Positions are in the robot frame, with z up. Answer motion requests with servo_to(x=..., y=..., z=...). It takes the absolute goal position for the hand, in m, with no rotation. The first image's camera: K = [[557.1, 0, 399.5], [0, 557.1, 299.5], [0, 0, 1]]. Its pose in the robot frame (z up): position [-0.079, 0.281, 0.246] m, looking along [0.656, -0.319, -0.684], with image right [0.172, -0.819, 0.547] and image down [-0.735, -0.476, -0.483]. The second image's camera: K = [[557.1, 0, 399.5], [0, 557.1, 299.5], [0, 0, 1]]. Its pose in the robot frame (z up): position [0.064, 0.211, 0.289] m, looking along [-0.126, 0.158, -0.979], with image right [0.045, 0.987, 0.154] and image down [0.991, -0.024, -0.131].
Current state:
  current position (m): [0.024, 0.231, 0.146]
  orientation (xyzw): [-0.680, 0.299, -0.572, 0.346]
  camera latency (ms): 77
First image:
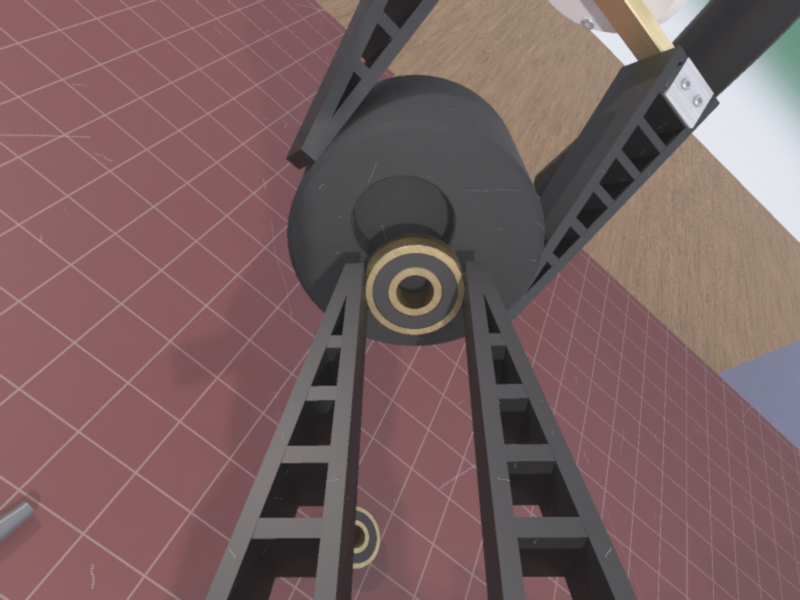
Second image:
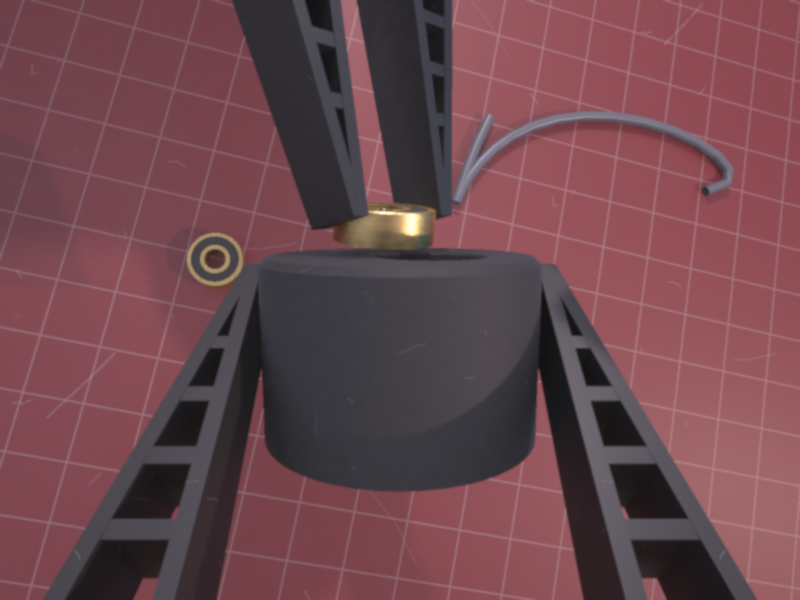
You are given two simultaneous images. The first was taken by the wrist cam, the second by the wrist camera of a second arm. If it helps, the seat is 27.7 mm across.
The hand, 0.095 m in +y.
servo_to(x=0.024, y=0.326, z=0.146)
